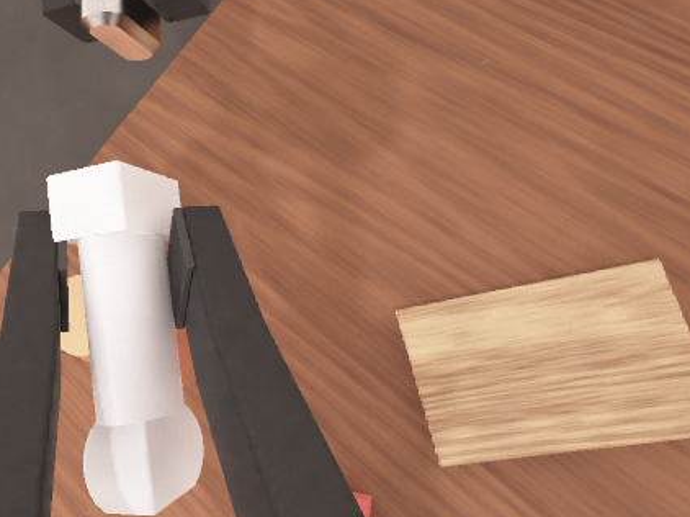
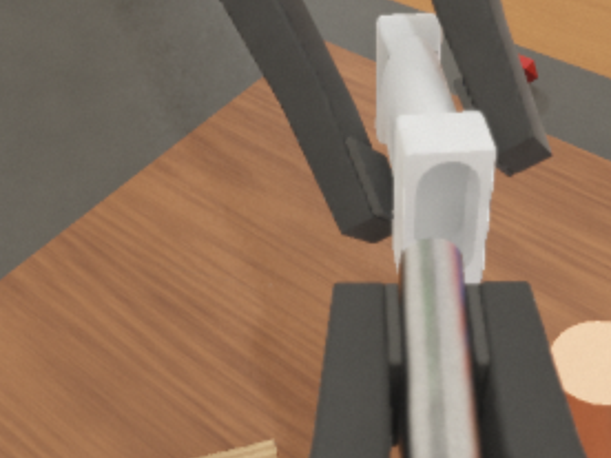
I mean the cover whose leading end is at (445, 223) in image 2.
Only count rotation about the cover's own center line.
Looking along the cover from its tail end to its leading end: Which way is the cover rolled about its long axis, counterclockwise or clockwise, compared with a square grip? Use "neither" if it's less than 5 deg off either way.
Counterclockwise
